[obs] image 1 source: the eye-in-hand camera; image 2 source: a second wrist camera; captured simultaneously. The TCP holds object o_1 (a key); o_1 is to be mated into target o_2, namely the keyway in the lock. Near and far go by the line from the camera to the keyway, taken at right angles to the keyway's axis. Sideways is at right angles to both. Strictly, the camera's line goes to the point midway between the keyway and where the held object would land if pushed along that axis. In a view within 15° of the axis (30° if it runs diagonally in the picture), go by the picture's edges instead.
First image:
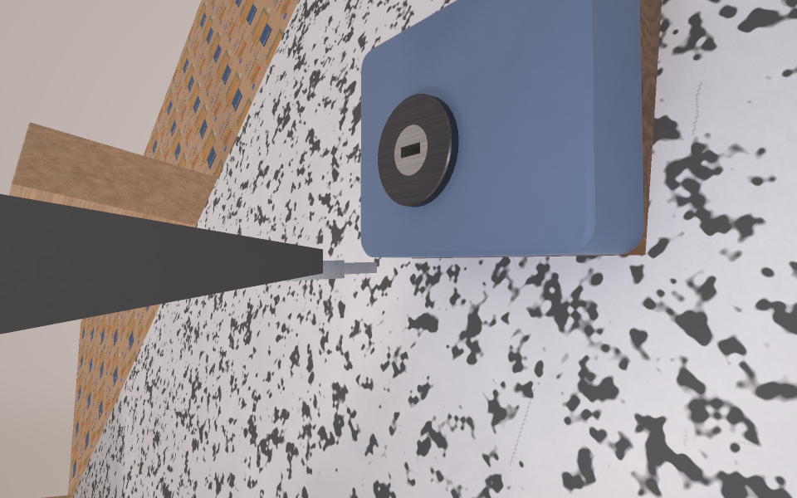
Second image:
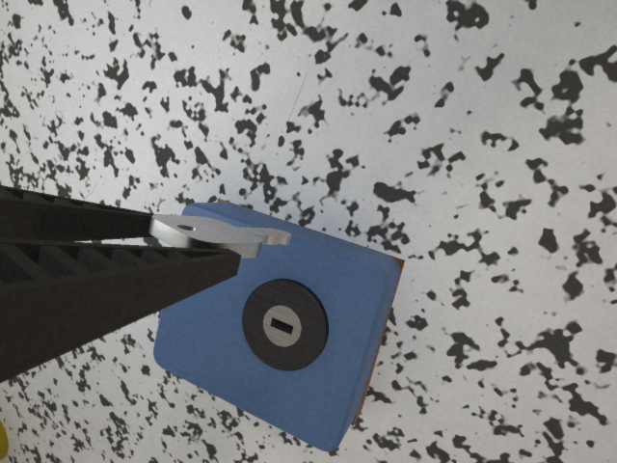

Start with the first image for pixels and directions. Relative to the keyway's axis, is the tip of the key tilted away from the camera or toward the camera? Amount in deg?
Away, 15°
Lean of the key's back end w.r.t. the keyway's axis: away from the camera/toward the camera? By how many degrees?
Toward, 15°
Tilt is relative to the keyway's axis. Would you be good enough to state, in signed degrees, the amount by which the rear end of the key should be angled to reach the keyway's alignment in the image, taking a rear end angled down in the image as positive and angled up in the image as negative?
+2°
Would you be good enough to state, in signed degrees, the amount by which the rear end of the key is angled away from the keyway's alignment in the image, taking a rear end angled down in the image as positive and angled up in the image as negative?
-2°
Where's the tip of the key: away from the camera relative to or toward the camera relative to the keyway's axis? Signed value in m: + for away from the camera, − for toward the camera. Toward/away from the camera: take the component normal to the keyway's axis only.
-0.0053
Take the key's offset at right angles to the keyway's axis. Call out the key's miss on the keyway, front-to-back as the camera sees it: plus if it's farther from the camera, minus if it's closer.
-5.3 mm
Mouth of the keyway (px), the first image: (410, 150)
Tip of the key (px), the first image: (372, 267)
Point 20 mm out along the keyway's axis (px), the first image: (346, 137)
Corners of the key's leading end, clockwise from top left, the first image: (369, 262), (376, 262), (376, 272), (369, 272)
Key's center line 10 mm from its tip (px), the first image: (345, 268)
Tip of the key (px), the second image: (287, 236)
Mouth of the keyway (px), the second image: (281, 326)
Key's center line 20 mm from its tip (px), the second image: (234, 236)
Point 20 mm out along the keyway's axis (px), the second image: (250, 346)
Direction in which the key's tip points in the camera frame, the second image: [0.58, 0.02, 0.81]
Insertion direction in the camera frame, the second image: [0.37, -0.07, 0.93]
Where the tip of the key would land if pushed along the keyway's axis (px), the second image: (304, 232)
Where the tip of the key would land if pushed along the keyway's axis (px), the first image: (412, 267)
